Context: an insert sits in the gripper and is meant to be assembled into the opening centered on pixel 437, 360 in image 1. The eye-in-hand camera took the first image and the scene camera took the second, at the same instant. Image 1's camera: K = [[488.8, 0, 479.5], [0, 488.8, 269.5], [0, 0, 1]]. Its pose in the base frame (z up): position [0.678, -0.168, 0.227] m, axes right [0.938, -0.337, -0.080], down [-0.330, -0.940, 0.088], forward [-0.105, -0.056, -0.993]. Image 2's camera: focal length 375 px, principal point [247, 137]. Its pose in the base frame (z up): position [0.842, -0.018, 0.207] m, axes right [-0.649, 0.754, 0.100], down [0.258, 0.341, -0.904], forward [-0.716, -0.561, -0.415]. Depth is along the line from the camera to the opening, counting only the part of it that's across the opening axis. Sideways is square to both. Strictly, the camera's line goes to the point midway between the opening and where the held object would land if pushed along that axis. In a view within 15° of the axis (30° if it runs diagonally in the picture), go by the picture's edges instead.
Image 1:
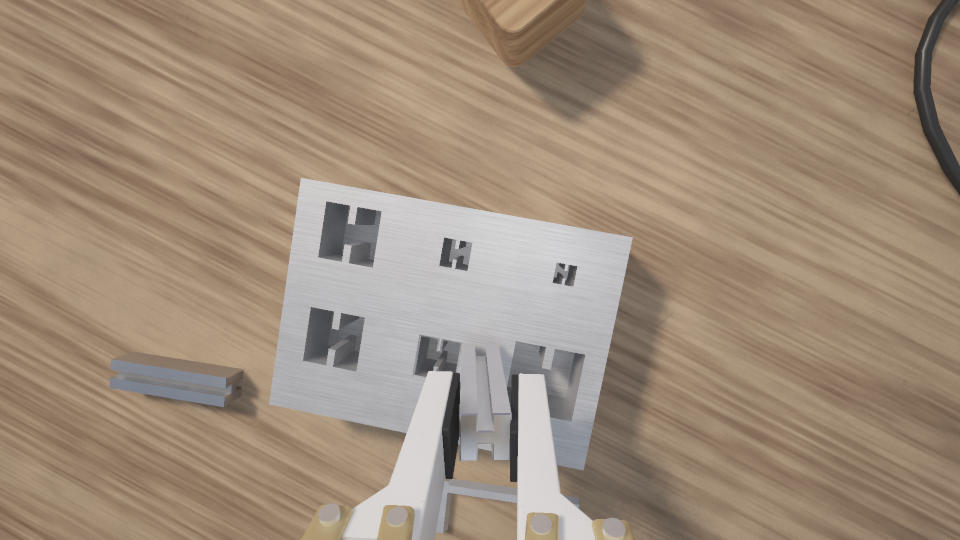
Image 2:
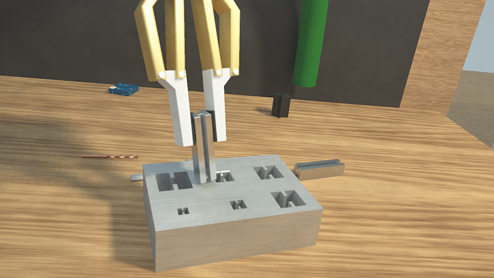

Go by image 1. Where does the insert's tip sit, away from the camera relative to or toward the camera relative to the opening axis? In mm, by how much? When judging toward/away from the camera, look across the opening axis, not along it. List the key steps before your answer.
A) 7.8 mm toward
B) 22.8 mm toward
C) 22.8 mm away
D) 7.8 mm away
Image 1: leading end at [480, 360], opening at [437, 360]
Image 2: leading end at [205, 178], opening at [223, 176]
Let g be the gap along the axis, d the offset away from image 1's camera, and s the offset to the right in image 1
s ≈ 15.5 mm
In image 1 it looks -8.5 mm out along the axis: 0.31 g + 0.94 d - 0.12 s = -8.5
In image 2 it looks -2.6 mm out along the axis: 0.86 g + 0.51 d - 0.04 s = -2.6
Solving: g = 2.3 mm, d = -7.8 mm
Answer: A
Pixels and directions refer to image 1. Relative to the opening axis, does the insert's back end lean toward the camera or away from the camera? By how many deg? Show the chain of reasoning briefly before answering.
Leading end at [480, 360]
50 mm back along its center line: [484, 423]
If it were straight, that would be at [466, 407]
The difference has a component of 7.5 px away from the camera
At about 3.31 px/mm, that's 7.5 / 3.31 = 2.3 mm
Its back end leans asin(2.3 / 50) = 3° that way, so its leading end points toward the camera
Answer: away, 3°
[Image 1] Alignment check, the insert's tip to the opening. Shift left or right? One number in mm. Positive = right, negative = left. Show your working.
Leading end at [480, 360], opening at [437, 360]
Gap along the axis ≈ 2.4 mm
Pushed straight in, it lands at [480, 358]
Its miss has a component of 38.9 px right
Scale that way ≈ 2.51 px/mm
Offset = 38.9 / 2.51 = 15.5 mm
Answer: -15.5
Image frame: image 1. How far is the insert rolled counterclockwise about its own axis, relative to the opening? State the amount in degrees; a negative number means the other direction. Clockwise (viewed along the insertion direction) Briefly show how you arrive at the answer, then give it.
Across its leading end, its midline runs from [461, 360] to [498, 360]
Matched to the opening, that would run from [462, 357] to [497, 363]
So it's rolled about 10° counterclockwise
Answer: 10
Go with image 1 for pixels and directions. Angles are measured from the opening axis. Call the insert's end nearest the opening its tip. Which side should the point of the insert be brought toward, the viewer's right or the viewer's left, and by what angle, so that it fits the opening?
The viewer's right, 8°
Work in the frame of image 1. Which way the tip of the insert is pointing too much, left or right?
It points too much to the left.
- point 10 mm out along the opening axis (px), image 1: [432, 367]
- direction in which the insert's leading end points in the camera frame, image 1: [-0.03, -0.18, 0.98]
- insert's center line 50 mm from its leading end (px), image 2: [200, 123]
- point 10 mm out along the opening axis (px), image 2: [223, 166]
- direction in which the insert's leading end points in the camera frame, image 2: [0.04, 0.92, 0.39]
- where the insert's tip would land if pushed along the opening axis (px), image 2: [205, 180]
